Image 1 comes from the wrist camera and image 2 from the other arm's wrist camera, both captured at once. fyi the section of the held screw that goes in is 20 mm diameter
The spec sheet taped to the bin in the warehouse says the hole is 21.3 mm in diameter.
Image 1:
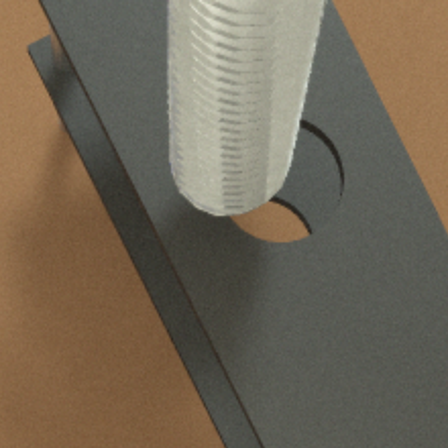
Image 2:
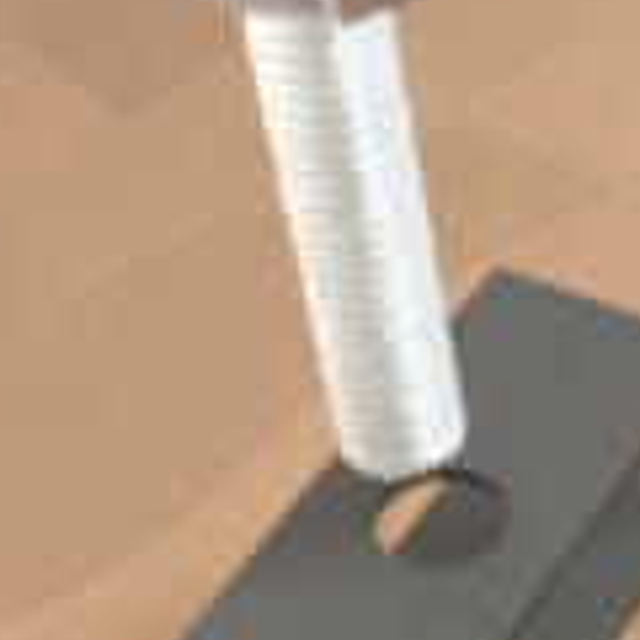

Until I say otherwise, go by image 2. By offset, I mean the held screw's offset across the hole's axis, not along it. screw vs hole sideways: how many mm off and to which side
4.7 mm, left
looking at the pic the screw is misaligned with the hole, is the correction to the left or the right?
to the right
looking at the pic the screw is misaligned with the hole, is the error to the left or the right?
to the left
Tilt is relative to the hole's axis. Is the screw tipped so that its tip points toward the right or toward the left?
Its tip points toward the right.
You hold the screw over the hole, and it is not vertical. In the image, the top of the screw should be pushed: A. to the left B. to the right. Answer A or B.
B
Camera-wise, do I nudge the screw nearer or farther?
nearer
